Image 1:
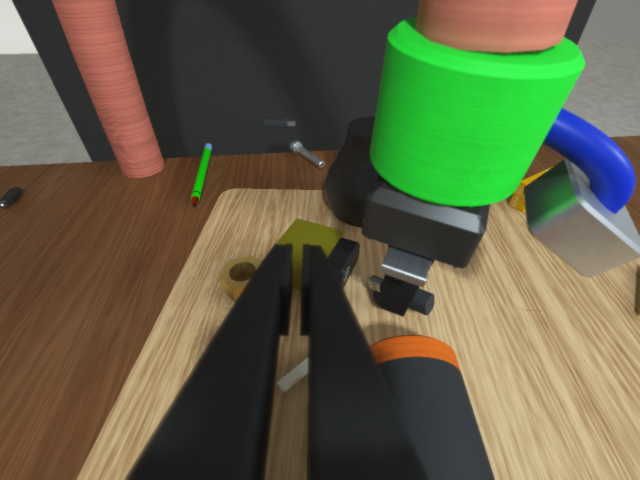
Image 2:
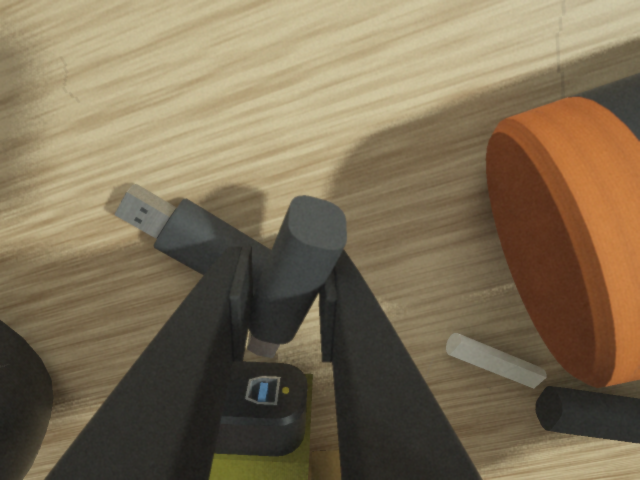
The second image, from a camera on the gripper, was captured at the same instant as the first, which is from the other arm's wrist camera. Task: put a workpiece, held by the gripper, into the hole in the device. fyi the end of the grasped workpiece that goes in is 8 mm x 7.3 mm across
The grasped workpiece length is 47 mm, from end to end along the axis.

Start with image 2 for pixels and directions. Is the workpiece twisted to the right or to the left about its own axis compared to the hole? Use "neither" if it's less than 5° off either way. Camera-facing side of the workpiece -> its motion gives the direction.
neither
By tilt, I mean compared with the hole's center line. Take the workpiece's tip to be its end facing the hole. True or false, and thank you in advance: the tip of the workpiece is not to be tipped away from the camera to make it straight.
True
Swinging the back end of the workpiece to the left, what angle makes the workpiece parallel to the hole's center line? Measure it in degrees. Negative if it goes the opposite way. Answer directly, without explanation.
15
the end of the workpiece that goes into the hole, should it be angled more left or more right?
right
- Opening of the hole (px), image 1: (347, 273)
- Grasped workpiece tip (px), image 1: (370, 280)
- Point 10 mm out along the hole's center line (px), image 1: (359, 277)
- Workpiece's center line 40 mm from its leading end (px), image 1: (420, 300)
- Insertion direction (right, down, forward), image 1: [-0.92, -0.26, 0.31]
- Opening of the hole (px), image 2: (262, 389)
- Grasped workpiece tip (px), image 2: (261, 343)
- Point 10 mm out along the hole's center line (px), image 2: (262, 366)
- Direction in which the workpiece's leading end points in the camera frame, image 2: [-0.33, 0.67, 0.66]
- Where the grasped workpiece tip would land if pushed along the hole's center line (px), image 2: (262, 389)
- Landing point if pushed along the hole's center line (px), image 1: (347, 273)
